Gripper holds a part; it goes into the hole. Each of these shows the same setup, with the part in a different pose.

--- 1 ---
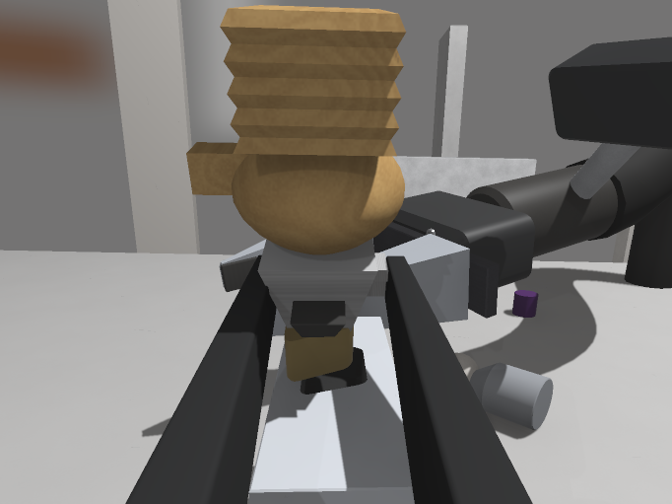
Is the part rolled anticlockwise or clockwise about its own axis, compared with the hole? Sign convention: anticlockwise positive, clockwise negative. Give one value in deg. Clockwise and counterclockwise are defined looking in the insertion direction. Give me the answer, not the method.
0

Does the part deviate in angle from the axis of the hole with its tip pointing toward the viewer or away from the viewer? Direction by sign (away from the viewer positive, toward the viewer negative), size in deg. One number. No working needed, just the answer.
14

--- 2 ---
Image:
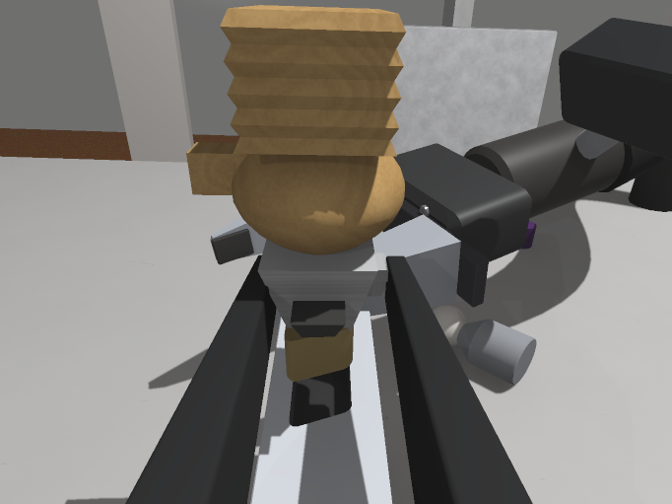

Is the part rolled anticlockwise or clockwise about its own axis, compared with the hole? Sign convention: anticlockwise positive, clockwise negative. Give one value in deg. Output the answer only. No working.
0

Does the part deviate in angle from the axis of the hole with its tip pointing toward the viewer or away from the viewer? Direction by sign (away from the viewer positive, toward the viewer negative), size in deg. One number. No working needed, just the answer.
0

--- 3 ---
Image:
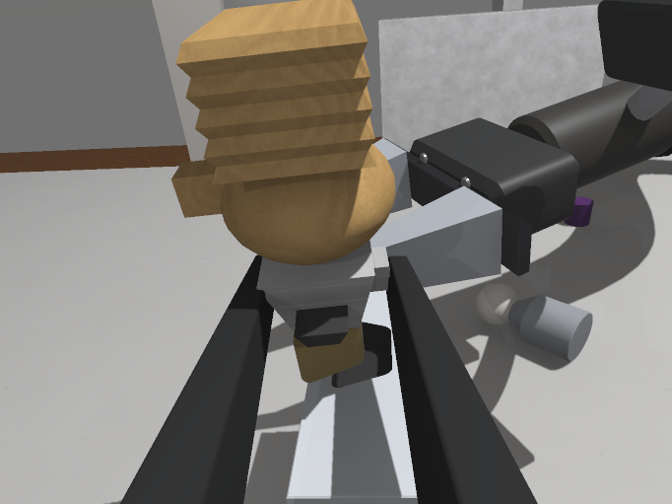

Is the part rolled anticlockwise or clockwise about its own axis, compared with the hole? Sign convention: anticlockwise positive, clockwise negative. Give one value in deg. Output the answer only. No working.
5

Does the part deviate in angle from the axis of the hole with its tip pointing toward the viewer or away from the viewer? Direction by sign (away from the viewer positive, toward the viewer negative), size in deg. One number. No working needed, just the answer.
5

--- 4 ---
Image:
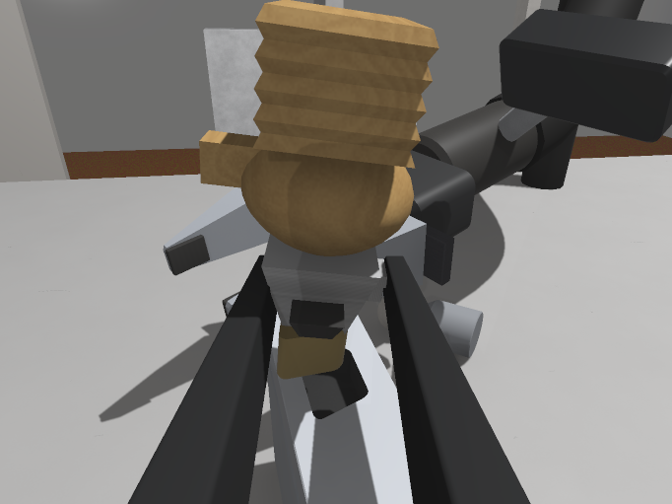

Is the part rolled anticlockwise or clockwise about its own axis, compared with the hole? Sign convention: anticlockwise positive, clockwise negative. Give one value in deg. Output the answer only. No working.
-14

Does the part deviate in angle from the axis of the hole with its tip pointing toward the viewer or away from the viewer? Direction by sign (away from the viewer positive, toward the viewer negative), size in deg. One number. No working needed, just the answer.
2

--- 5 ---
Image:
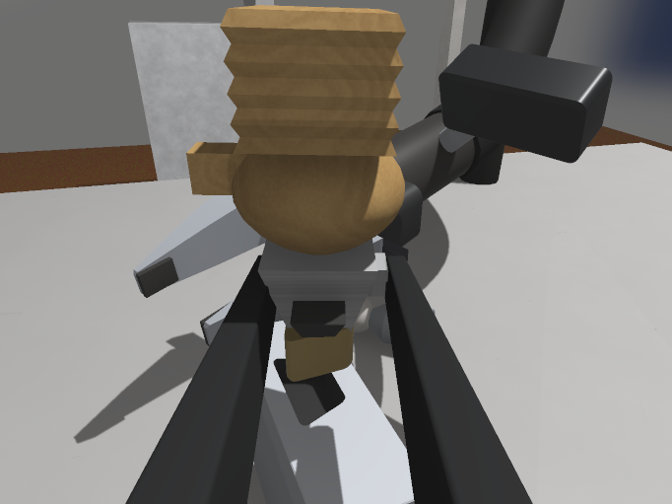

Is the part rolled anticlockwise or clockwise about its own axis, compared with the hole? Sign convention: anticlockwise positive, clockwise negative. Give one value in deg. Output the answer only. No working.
-21

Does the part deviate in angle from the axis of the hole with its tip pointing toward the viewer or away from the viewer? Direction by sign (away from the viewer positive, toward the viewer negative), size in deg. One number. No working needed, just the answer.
0
